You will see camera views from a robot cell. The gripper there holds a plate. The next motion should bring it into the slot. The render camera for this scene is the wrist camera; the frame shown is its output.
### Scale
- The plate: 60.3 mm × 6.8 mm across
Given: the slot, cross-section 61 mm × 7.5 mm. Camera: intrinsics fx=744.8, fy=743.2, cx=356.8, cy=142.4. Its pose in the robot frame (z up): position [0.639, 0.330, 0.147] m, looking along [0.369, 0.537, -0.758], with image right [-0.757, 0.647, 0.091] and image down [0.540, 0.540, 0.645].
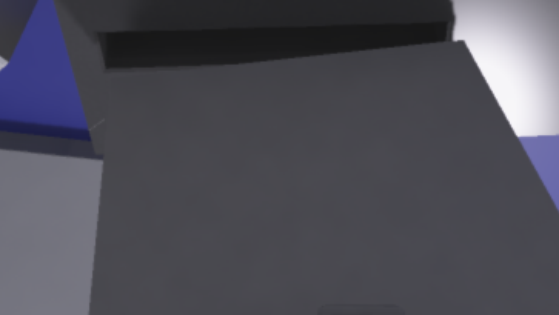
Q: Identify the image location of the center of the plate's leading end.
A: (294, 73)
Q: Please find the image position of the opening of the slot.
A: (276, 47)
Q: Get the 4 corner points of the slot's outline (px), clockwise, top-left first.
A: (96, 34), (448, 23), (444, 59), (105, 70)
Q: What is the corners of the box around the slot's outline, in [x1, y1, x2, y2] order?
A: [96, 23, 448, 70]
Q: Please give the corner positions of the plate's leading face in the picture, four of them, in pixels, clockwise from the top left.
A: (111, 77), (463, 39), (460, 70), (119, 109)
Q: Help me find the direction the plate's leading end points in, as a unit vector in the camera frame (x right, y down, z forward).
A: [-0.19, -0.64, 0.74]
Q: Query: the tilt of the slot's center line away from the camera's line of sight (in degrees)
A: 32.9 degrees
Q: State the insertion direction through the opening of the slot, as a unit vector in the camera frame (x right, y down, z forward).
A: [-0.09, -0.65, 0.76]
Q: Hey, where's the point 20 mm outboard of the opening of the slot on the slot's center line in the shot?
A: (278, 116)
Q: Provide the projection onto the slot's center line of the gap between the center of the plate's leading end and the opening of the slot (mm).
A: 6.1 mm
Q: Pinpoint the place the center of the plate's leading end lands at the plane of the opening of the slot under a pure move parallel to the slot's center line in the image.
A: (293, 54)
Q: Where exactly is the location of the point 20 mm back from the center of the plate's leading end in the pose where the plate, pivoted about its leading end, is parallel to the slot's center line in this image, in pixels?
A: (297, 148)
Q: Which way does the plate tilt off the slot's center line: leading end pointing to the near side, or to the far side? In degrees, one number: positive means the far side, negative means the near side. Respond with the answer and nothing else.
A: -0.2
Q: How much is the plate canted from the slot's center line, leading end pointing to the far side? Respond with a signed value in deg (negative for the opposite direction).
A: -0.2
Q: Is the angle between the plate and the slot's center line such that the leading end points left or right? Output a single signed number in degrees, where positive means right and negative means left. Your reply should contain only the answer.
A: -5.8
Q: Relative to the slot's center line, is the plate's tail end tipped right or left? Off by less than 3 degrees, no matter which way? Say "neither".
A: right
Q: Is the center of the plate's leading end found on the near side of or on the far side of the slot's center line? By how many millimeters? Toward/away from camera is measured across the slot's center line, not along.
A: far side, 1.6 mm
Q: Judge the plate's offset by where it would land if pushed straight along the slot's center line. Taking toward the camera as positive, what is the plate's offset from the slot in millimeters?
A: -1.6 mm
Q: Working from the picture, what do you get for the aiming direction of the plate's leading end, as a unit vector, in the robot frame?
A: [0.07, -0.07, -0.99]
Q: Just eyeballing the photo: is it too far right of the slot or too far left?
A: It's too far right.
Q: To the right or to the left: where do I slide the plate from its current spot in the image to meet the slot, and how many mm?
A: To the left, 2.9 mm
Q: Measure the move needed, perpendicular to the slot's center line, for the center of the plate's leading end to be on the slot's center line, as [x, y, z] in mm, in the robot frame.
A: [1.1, -3.1, 0.0]
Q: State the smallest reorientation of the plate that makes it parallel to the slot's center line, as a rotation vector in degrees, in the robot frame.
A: [4, 4, 0]
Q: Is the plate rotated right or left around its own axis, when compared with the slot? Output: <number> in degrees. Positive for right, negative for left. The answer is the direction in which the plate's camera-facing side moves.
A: -1.3
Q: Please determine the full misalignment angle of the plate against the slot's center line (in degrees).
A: 5.8 degrees
